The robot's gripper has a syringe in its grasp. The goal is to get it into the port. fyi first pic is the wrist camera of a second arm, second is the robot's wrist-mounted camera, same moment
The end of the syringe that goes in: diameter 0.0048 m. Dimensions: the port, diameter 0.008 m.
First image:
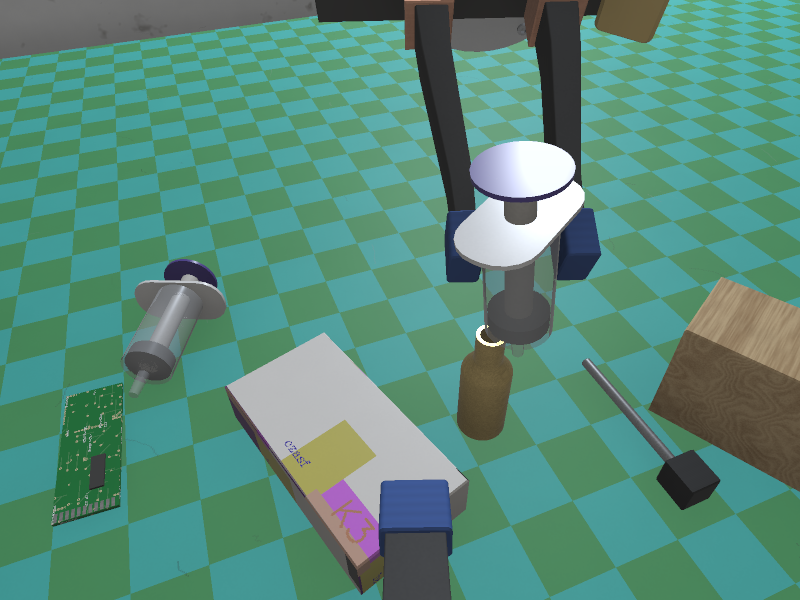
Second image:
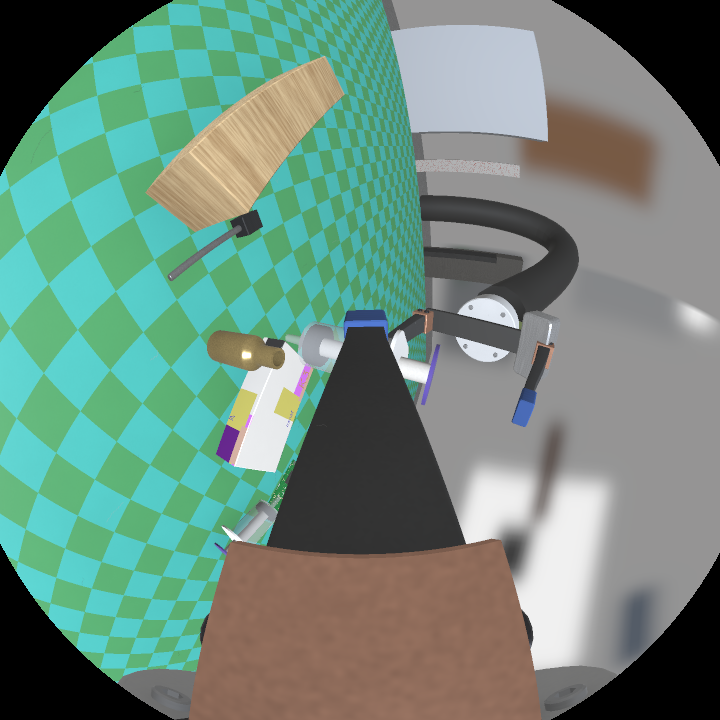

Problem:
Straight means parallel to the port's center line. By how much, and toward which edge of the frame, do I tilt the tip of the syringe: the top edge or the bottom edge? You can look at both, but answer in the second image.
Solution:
5° toward the bottom edge
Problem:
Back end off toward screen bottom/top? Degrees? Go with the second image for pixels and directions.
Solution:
Toward screen bottom, 5°
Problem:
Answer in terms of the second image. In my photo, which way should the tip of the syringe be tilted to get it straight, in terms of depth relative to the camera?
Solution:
Away from the camera
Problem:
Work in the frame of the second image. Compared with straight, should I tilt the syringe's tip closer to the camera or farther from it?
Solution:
Farther from the camera.
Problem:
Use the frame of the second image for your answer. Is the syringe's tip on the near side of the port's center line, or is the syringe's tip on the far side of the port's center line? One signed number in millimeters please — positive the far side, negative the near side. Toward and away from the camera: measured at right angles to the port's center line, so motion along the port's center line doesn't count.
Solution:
+4.0
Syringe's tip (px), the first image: (517, 353)
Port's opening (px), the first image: (491, 335)
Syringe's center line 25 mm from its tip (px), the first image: (518, 301)
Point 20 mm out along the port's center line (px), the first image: (496, 293)
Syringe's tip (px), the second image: (287, 337)
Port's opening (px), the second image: (278, 358)
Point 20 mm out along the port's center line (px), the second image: (310, 365)
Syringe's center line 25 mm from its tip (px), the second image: (330, 348)
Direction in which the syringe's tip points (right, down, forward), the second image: [-0.92, -0.24, 0.30]
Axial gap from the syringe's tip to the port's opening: 0.4 mm
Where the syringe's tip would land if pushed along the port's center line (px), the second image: (287, 337)
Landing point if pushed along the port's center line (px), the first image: (517, 353)
